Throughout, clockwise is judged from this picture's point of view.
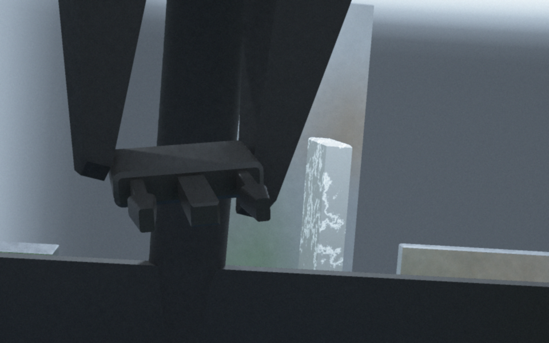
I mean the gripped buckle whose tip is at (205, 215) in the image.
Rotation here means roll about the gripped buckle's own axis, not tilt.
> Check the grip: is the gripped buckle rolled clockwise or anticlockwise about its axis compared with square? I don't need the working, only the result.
Anticlockwise
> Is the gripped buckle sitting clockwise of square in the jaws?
No
